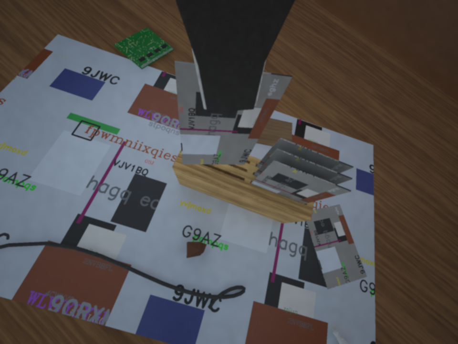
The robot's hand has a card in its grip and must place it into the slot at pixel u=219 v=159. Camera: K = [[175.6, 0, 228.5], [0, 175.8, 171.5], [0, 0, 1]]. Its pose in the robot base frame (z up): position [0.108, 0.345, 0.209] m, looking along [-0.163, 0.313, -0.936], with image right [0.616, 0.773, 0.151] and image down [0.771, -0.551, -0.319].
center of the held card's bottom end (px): [214, 164]
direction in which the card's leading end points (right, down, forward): [-0.19, 0.45, 0.87]
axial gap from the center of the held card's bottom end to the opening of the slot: 6.7 mm
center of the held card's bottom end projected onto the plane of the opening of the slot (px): [214, 166]
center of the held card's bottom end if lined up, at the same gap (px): [220, 156]
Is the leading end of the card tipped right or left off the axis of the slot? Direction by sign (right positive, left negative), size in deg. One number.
-1
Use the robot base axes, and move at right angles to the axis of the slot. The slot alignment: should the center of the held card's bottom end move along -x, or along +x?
-x
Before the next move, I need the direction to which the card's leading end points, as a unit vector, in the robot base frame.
[0.09, -0.12, -0.99]
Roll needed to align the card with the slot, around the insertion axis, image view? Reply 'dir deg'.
cw 24
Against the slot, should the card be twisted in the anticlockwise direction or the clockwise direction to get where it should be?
clockwise
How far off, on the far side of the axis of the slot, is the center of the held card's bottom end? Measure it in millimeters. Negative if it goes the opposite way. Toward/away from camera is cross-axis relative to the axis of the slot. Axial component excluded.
-7.9
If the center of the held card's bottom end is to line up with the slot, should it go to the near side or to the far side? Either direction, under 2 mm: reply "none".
far side
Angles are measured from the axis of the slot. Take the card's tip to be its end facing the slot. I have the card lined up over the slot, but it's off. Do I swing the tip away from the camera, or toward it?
Away from the camera.
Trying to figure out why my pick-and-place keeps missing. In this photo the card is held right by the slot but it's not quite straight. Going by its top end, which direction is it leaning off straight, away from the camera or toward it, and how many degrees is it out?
Away from the camera, 9°
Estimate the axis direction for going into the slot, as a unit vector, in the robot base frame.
[0.00, 0.00, -1.00]
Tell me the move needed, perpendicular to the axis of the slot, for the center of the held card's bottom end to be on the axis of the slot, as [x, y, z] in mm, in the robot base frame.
[-2.7, 8.2, 0.0]
